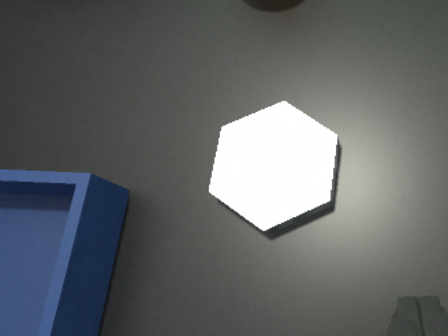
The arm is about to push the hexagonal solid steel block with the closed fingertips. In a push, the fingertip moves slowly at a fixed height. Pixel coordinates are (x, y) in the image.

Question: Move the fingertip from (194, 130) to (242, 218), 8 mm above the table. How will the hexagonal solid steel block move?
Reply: It slides, and turns counterclockwise by about 30° (seen from above).
